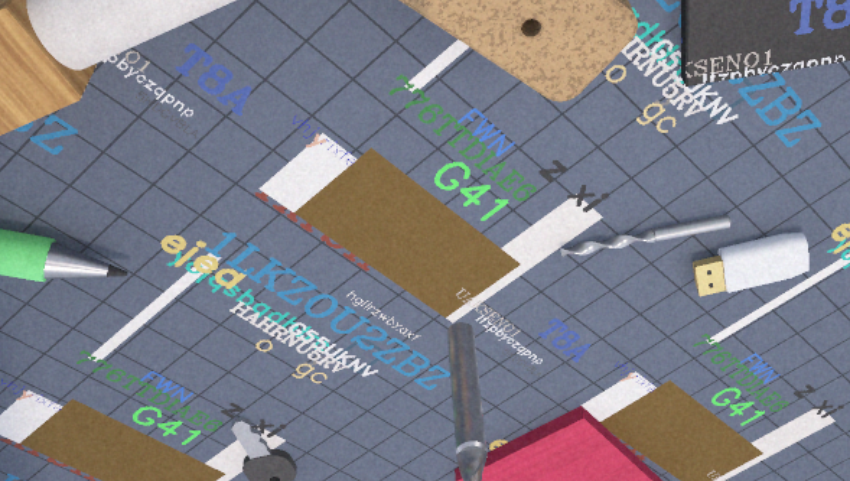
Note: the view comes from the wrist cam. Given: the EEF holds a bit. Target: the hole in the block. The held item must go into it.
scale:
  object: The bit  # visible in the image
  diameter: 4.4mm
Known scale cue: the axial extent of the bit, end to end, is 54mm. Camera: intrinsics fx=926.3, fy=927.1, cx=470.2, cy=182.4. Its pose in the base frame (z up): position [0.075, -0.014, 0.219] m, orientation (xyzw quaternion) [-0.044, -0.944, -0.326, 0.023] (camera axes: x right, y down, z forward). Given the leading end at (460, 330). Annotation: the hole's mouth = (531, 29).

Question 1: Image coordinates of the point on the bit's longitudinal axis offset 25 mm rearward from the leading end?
(472, 458)

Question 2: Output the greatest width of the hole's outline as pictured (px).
20 px

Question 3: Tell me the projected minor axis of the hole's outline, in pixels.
18 px

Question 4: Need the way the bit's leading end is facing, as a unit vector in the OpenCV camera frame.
[-0.08, -0.58, 0.81]

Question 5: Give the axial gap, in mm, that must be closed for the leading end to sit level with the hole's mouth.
82.0 mm

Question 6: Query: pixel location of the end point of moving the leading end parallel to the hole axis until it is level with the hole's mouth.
(437, 67)

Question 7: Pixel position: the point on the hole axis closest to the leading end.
(596, 282)

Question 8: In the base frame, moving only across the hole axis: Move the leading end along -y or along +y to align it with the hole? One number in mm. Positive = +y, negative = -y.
-7.6

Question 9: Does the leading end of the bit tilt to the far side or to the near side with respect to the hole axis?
far side

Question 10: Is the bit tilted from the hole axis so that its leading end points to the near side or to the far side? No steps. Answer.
far side

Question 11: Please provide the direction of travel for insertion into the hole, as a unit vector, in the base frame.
[0.00, 0.00, -1.00]

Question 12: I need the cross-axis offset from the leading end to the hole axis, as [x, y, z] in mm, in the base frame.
[-22.0, -7.6, 0.0]

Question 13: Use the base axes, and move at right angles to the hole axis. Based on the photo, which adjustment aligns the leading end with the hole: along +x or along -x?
-x

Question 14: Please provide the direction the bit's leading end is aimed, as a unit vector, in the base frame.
[0.01, 0.04, -1.00]

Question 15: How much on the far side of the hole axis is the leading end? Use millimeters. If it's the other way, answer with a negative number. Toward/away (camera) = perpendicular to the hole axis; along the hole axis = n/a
5.7

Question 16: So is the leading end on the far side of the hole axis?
yes

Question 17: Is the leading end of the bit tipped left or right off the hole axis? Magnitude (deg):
left, 1 degree
